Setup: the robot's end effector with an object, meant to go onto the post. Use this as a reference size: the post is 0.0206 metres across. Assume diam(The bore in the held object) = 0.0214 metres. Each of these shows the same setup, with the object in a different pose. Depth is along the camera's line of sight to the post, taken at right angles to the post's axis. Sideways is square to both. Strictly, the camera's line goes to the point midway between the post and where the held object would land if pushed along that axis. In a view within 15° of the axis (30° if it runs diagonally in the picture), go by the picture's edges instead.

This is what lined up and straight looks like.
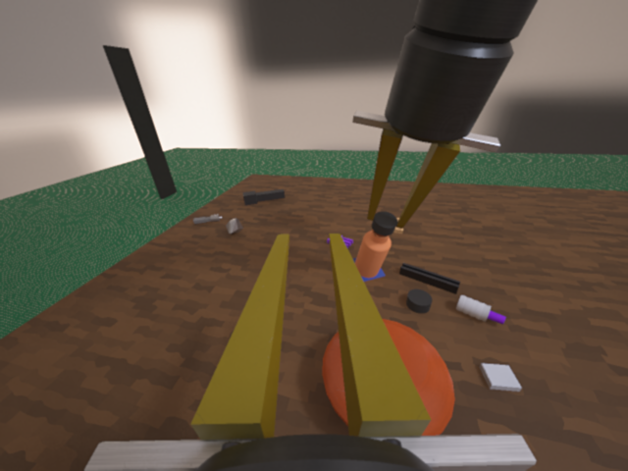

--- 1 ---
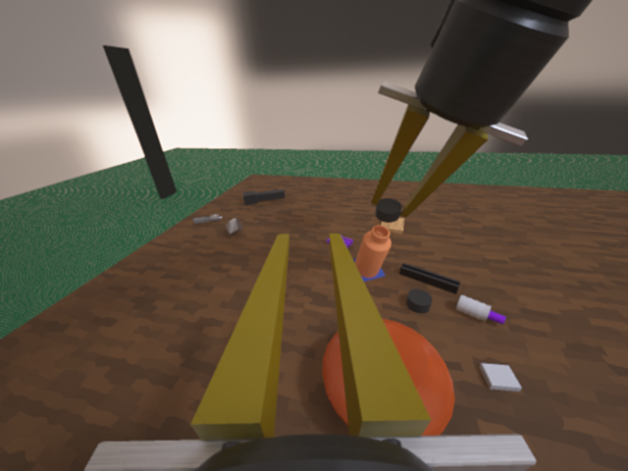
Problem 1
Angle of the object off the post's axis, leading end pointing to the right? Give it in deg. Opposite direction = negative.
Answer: 8
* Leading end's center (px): x=387, y=214
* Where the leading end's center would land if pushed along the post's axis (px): x=381, y=229
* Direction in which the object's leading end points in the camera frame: [0.08, 0.70, 0.71]

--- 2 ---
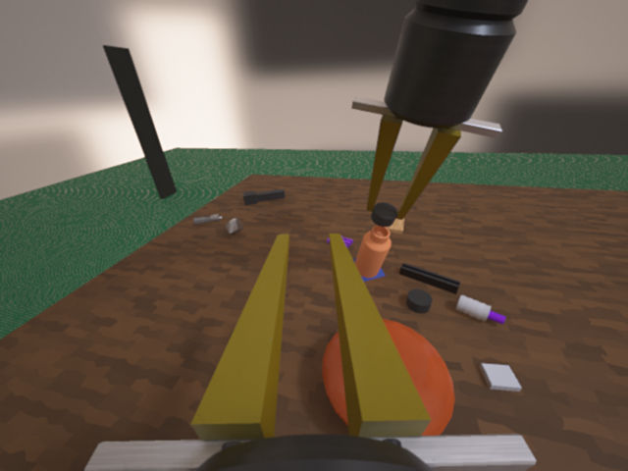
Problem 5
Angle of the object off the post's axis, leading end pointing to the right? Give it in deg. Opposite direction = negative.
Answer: -2
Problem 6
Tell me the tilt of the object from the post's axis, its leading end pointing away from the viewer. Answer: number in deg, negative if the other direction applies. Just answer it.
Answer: 1
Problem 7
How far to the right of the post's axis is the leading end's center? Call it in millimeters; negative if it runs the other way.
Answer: -4
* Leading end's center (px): x=382, y=218
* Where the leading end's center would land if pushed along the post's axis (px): x=378, y=228
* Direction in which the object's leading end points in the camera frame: [-0.08, 0.64, 0.76]

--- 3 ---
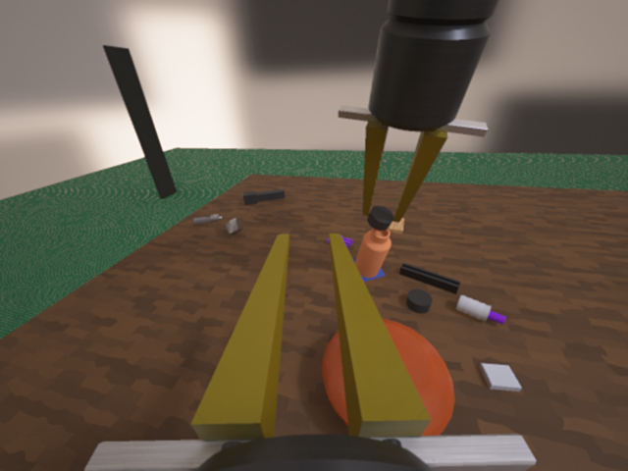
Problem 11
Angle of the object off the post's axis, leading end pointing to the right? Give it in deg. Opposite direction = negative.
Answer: -7
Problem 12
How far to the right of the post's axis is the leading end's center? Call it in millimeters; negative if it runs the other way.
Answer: -7
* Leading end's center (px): x=378, y=222
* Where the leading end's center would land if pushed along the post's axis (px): x=375, y=229
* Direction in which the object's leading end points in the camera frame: [-0.18, 0.62, 0.76]

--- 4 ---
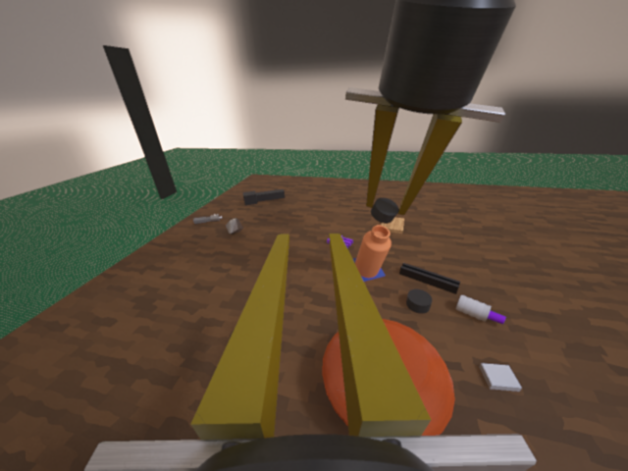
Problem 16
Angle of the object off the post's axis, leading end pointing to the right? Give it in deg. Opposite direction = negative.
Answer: -8
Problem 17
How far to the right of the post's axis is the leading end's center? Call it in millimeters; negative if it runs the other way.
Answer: -6
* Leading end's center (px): x=381, y=214
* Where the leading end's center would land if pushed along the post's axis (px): x=375, y=230
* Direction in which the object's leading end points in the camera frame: [-0.19, 0.61, 0.77]

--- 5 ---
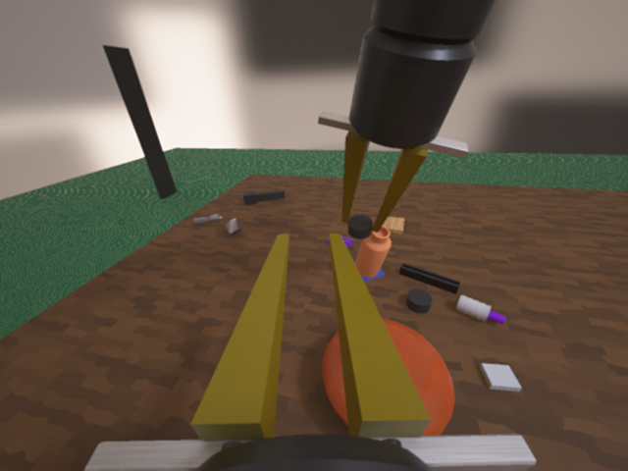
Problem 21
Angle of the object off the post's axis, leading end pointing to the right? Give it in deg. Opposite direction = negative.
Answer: 8
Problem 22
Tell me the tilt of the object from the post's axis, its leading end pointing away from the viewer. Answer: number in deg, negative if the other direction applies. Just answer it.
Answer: -2
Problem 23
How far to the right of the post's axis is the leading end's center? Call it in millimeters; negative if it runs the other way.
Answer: -22
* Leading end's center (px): x=359, y=231
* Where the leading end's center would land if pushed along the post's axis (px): x=357, y=236
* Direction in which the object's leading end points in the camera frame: [0.06, 0.72, 0.69]

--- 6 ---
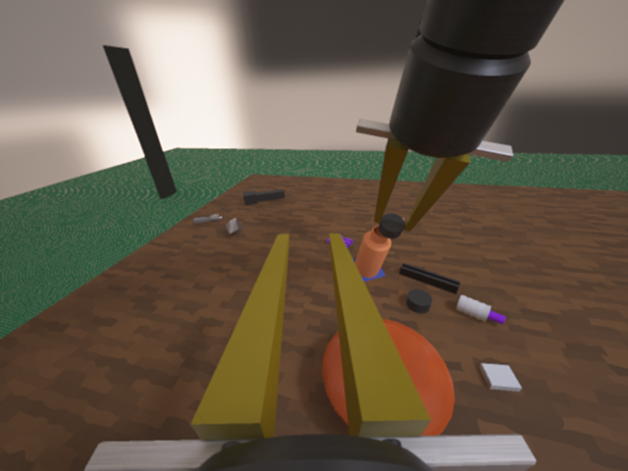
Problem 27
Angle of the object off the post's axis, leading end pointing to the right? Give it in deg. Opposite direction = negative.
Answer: 0
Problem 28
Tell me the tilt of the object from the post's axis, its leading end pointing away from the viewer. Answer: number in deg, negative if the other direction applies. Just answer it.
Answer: 6
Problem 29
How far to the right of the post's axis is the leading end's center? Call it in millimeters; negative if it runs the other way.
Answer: 8
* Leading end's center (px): x=389, y=229
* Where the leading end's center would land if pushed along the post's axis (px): x=387, y=234
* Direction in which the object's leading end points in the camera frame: [-0.01, 0.59, 0.81]

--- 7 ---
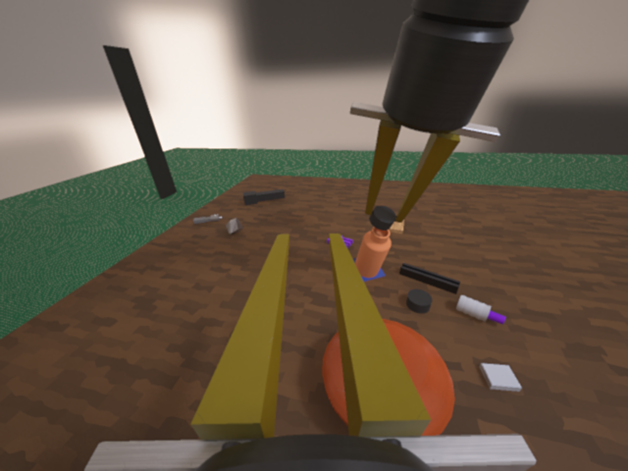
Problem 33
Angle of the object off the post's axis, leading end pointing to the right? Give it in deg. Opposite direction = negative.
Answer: -8
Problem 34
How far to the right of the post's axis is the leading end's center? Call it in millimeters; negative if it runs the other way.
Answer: -5
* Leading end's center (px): x=380, y=221
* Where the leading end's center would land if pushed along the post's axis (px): x=377, y=229
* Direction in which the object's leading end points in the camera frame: [-0.20, 0.61, 0.76]
